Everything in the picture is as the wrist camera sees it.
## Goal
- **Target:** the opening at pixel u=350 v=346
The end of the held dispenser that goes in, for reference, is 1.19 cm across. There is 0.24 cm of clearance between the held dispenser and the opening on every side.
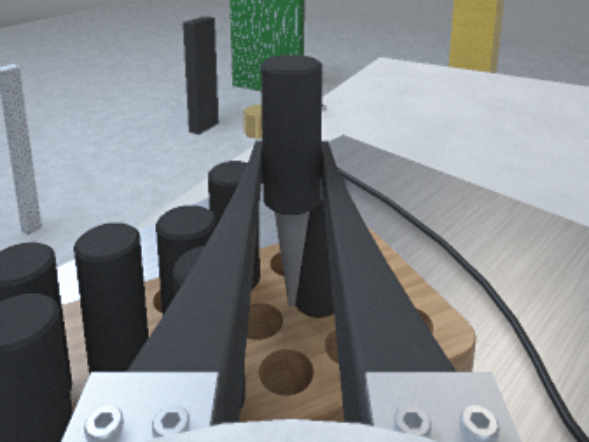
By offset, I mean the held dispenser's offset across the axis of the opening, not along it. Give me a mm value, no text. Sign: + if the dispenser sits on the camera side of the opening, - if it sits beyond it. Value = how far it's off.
-7.0
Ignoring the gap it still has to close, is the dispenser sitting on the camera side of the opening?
No
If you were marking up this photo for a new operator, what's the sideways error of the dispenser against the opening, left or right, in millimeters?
Left, 19.4 mm
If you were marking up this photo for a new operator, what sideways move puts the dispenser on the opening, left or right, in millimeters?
Right, 19.4 mm
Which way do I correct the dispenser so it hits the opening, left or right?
right
